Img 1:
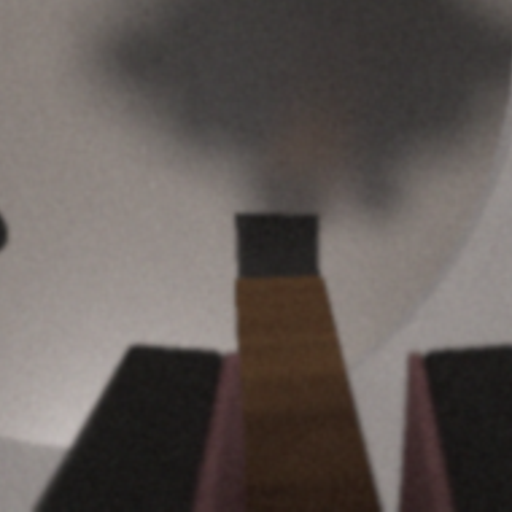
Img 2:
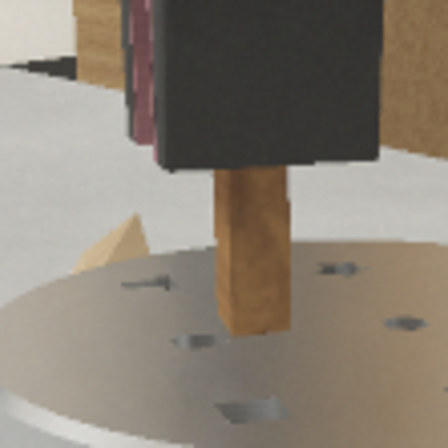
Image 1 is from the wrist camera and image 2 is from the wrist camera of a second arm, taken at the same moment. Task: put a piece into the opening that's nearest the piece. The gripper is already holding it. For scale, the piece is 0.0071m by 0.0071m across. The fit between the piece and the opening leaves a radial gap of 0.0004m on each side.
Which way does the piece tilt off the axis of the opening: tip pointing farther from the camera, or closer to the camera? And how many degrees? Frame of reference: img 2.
7 deg farther
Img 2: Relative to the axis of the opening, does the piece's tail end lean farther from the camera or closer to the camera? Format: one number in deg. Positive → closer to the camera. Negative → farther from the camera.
7
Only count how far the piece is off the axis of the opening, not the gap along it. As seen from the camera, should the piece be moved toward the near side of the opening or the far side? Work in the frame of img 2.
far
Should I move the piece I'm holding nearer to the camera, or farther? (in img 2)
I should move it farther.
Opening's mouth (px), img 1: (277,250)
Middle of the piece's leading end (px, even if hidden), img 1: (279,310)
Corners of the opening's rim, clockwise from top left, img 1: (234,212), (319,213), (320,285), (237,283)
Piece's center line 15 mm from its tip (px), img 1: (296,431)
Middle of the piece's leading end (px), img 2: (253,324)
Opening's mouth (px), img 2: (253,410)
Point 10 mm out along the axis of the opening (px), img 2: (252,330)
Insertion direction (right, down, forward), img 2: [-0.01, 0.90, 0.44]
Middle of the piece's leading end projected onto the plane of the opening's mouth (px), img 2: (255,412)
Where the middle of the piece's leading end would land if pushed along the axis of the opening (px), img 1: (285,249)
